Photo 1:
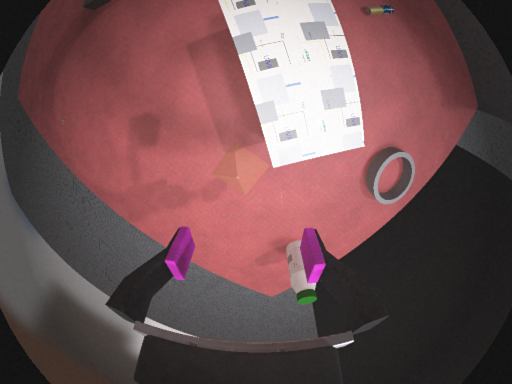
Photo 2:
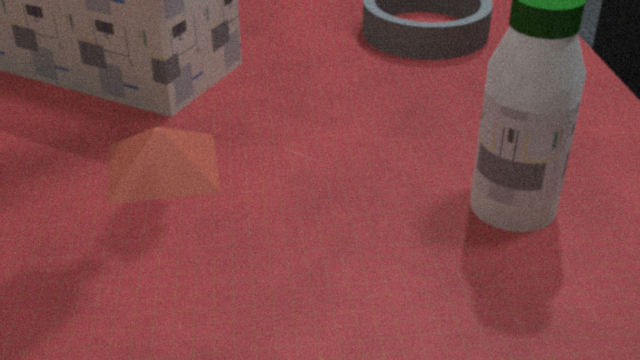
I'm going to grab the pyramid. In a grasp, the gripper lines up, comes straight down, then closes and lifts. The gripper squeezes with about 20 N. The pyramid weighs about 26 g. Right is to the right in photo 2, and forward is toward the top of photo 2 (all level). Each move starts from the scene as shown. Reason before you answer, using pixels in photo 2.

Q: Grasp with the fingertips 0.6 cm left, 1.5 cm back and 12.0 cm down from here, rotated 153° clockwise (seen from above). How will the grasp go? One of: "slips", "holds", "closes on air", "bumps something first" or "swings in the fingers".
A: Open fingertips: [128, 182] and [190, 108]
Their height above the table: 1.5 cm
Way in: clear.
The fingers overlap it by 1.0 cm from their tips.
They meet a corner or a slope.
That's too steep for friction to hold.
Answer: slips

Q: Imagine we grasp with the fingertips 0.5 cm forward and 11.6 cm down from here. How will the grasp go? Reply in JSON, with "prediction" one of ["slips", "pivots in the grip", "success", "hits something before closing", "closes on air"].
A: Open fingertips: [119, 145] and [230, 93]
Their height above the table: 1.8 cm
Way in: clear.
The fingers overlap it by 0.6 cm from their tips.
They meet a corner or a slope.
That's too steep for friction to hold.
Answer: {"prediction": "slips"}
